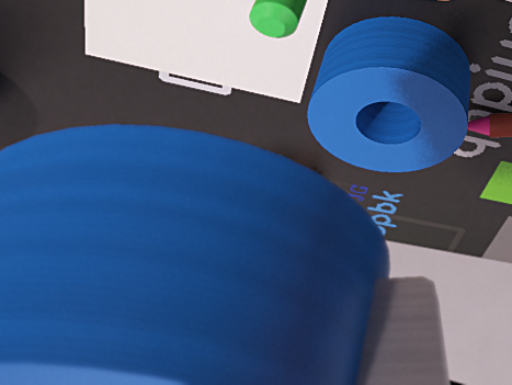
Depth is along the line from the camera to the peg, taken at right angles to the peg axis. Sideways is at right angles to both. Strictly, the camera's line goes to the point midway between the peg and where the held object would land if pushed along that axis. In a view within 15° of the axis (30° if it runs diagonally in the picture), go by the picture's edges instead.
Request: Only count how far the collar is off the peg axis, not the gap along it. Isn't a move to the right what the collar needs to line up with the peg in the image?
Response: No

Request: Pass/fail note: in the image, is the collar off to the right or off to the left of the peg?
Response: Off to the right

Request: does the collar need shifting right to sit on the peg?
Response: no
